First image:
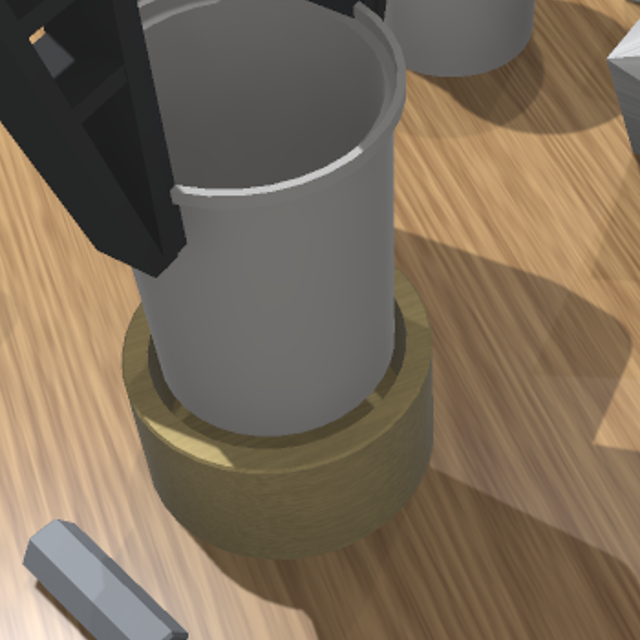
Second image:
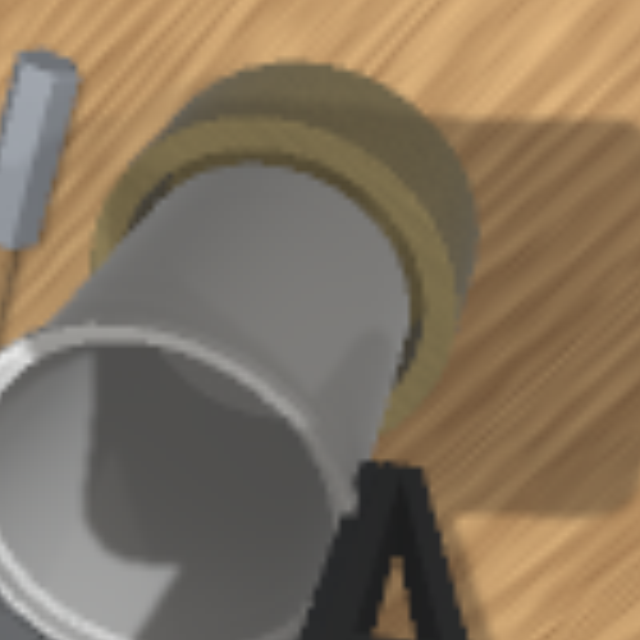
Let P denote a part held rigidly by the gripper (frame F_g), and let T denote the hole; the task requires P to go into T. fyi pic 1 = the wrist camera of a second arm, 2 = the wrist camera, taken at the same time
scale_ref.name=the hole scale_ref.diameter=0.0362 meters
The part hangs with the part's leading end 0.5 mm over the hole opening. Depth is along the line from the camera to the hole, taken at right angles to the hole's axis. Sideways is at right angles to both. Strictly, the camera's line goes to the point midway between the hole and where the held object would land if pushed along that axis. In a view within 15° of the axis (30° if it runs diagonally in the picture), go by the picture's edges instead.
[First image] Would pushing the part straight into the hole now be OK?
Yes. It's lined up and straight, so push it straight in.
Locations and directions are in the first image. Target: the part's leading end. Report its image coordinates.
[277, 339]
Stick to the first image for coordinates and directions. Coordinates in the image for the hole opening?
[278, 341]
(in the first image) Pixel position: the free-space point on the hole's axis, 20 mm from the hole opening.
[264, 246]
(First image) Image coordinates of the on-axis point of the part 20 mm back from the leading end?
[263, 243]
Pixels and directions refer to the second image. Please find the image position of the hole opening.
[268, 295]
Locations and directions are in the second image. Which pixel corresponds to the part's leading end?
[267, 297]
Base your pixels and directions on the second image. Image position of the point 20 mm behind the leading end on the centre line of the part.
[224, 374]
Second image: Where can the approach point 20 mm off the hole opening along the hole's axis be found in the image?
[225, 372]
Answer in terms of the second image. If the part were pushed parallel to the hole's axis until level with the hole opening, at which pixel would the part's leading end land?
[268, 295]
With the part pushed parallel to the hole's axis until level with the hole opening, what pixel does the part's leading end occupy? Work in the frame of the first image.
[278, 341]
